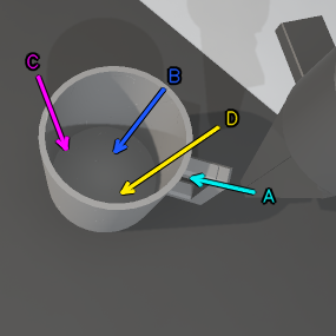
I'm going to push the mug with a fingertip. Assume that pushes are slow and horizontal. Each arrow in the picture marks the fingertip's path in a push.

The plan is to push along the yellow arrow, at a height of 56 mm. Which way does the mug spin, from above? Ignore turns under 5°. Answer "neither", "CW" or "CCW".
CW
